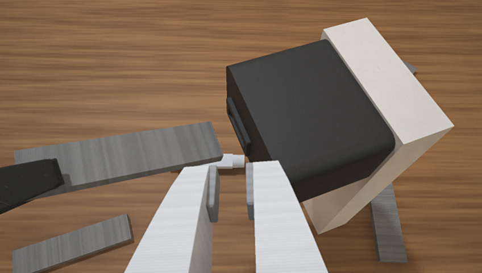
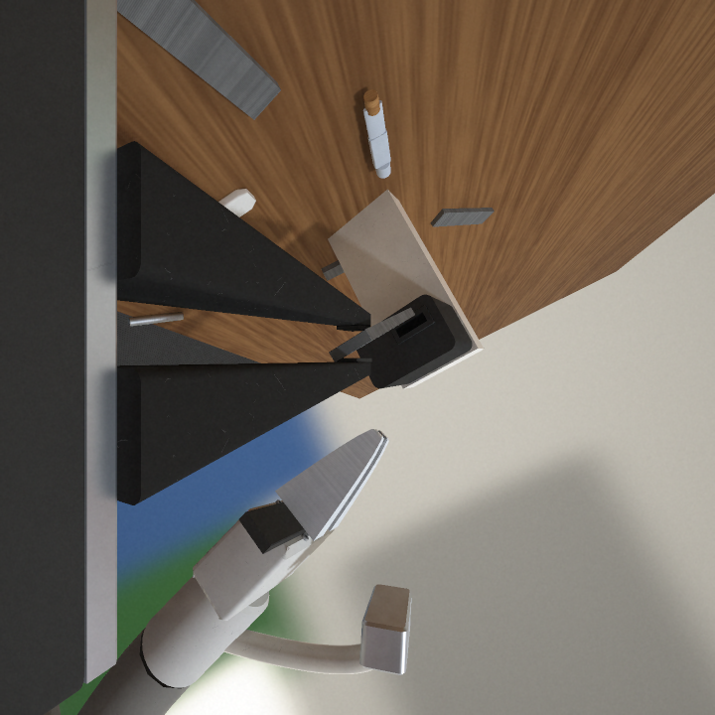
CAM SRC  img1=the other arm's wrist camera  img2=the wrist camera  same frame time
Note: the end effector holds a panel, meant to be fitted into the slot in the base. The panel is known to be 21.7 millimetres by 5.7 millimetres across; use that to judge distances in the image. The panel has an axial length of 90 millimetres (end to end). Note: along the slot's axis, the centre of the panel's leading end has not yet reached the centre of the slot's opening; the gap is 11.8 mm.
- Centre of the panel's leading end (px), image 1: (216, 140)
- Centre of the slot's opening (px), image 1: (235, 127)
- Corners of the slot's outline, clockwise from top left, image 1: (228, 106), (243, 142), (243, 148), (228, 113)
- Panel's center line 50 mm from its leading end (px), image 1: (116, 158)
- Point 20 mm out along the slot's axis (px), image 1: (199, 138)
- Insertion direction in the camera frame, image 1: [0.93, -0.30, 0.19]
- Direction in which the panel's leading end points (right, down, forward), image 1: [0.90, -0.16, 0.41]
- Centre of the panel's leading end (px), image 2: (399, 319)
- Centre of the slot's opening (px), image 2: (410, 325)
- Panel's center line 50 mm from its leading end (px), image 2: (376, 331)
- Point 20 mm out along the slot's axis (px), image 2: (399, 322)
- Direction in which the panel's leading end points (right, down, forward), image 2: [0.35, -0.23, 0.91]
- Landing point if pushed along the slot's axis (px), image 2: (406, 320)
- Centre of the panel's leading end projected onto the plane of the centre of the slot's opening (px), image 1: (236, 134)
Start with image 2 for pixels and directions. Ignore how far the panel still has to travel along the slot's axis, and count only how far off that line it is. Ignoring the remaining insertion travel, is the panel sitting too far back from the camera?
Yes.
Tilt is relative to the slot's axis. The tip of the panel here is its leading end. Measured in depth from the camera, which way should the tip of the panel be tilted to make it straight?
Toward the camera
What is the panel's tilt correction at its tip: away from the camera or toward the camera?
The tip needs 10.5° toward the camera.
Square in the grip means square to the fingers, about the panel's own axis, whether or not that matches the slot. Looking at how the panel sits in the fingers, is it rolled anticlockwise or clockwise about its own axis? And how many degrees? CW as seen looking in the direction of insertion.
Anticlockwise, 28.2°
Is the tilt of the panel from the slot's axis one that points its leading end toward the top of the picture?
Yes
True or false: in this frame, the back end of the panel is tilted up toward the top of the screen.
False
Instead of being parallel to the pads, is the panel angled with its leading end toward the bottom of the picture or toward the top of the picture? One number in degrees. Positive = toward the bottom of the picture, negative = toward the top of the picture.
-13.2
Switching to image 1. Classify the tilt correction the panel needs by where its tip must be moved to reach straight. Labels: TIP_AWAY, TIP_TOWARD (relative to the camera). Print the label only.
TIP_TOWARD
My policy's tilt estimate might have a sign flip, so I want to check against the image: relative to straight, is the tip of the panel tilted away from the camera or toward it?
The tip is tilted away from the camera.
